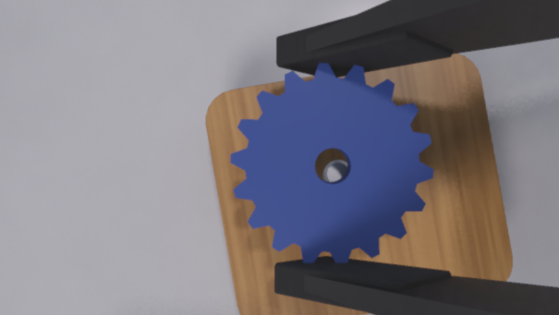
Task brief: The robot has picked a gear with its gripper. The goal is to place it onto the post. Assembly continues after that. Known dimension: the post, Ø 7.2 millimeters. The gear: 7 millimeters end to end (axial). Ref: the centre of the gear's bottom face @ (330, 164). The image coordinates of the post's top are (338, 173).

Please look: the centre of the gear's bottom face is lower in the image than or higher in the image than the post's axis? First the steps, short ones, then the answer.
Leading end at (330, 164), post at (338, 173)
Gap along the axis ≈ 3.9 mm
Pushed straight on, it lands at (329, 165)
Its miss has a component of 8.3 px toward the top of the picture
Scale that way ≈ 3.95 px/mm
Offset = 8.3 / 3.95 = 2.1 mm
=> Higher
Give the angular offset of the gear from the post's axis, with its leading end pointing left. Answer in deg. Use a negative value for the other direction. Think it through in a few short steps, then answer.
Leading end at (330, 164)
10 mm back along its center line: (333, 166)
If it were straight, that would be at (332, 162)
The difference has a component of 1.3 px right
At about 4.42 px/mm, that's 1.3 / 4.42 = 0.3 mm
Its tail end leans asin(0.3 / 10) = 2° that way, so its leading end points left
=> 2
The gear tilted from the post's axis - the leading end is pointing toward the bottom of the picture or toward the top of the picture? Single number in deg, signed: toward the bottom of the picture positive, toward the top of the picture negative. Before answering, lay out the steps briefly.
Leading end at (330, 164)
10 mm back along its center line: (333, 166)
If it were straight, that would be at (332, 162)
The difference has a component of 4.1 px toward the bottom of the picture
At about 4.42 px/mm, that's 4.1 / 4.42 = 0.9 mm
Its tail end leans asin(0.9 / 10) = 5° that way, so its leading end points toward the top of the picture
=> -5
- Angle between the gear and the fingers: 45 deg
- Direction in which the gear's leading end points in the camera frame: [-0.04, -0.08, 1.00]
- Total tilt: 6 deg
